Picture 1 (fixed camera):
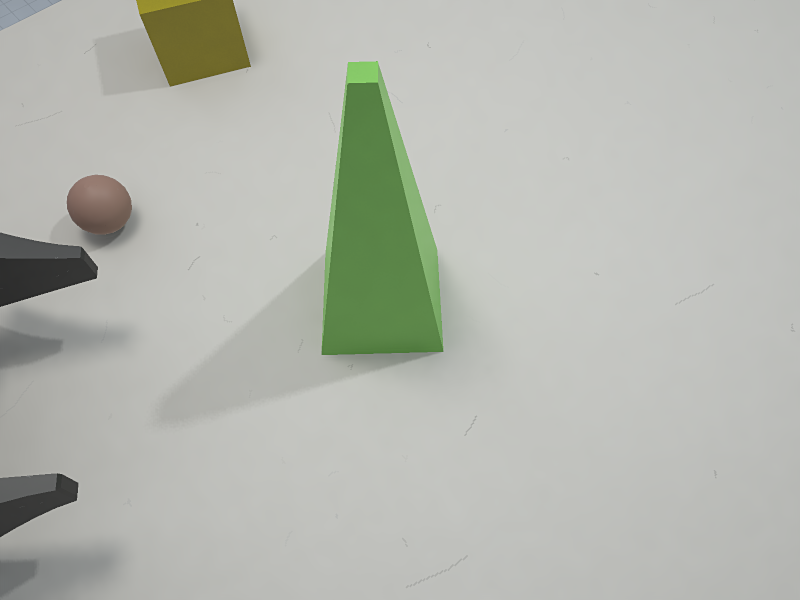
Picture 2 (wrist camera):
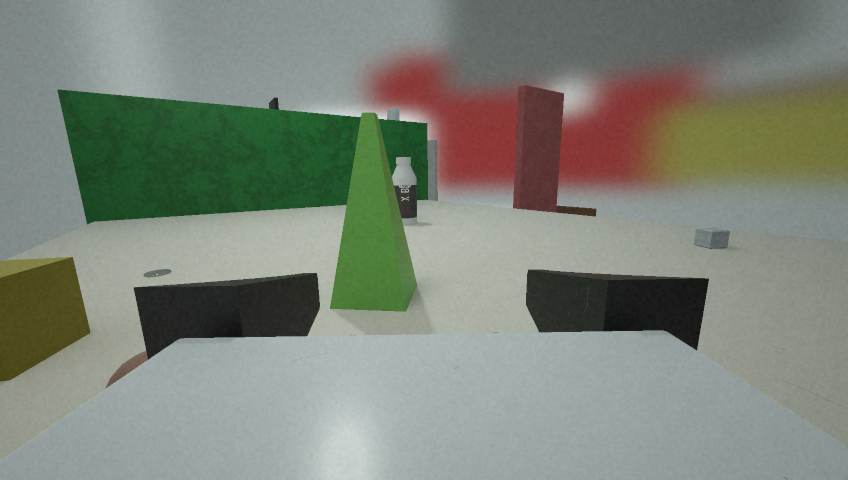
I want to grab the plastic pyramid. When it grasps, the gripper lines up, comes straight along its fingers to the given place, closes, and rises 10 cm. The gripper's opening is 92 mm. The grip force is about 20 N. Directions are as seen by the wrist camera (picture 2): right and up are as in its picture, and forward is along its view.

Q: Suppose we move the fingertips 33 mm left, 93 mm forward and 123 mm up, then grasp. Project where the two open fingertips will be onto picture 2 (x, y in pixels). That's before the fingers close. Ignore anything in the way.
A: (314, 101) and (440, 100)

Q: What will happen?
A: The fingers miss it, and close on air.

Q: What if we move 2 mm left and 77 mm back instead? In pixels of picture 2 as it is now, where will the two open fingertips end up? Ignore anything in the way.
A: (188, 349) and (637, 341)

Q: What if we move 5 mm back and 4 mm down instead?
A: (314, 301) and (530, 298)

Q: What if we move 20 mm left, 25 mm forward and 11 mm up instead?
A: (296, 262) and (473, 259)

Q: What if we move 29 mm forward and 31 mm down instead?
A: (336, 340) and (509, 337)

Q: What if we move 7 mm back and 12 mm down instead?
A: (313, 321) and (531, 317)

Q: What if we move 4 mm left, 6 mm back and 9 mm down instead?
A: (306, 313) and (522, 310)

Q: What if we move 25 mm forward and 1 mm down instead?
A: (334, 285) and (511, 282)
